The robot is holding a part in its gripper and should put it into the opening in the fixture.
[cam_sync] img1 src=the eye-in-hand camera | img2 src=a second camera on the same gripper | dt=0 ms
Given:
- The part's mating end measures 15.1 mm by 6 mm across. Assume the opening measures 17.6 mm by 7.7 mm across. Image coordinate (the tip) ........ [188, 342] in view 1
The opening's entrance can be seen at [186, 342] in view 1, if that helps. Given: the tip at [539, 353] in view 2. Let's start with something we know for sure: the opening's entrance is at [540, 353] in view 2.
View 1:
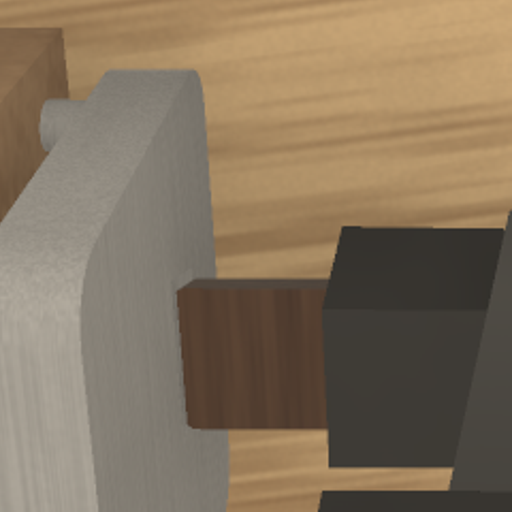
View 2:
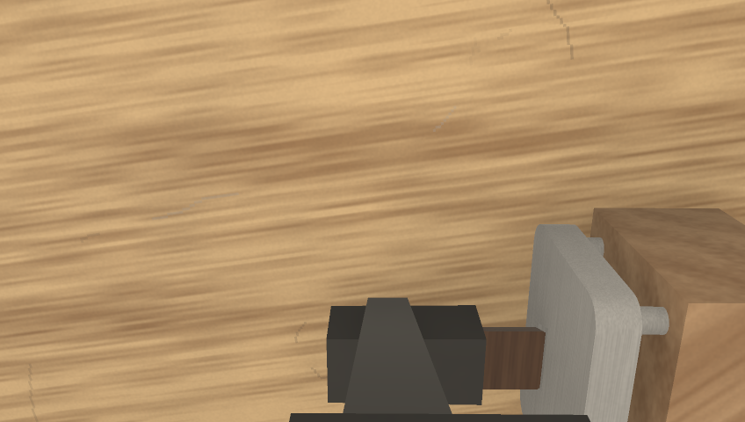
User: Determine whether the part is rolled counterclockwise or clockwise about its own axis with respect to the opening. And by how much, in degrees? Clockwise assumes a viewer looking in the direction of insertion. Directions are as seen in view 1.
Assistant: 0°
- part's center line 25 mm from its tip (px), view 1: [452, 344]
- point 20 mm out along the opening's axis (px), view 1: [397, 343]
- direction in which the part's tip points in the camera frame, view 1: [-1.00, 0.00, 0.00]
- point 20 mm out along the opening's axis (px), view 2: [452, 353]
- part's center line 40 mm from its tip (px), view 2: [365, 352]
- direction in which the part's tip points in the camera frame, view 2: [1.00, 0.00, 0.00]
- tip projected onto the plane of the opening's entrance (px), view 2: [540, 353]
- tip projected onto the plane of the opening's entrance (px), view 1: [186, 342]
